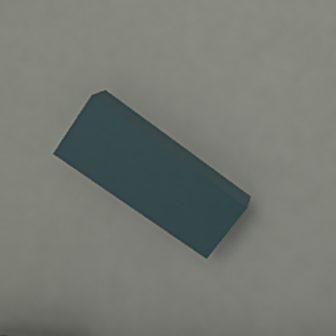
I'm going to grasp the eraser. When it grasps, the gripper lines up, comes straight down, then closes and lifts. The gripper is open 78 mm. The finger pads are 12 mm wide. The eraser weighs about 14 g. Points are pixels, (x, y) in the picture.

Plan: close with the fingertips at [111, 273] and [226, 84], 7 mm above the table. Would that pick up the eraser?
Yes
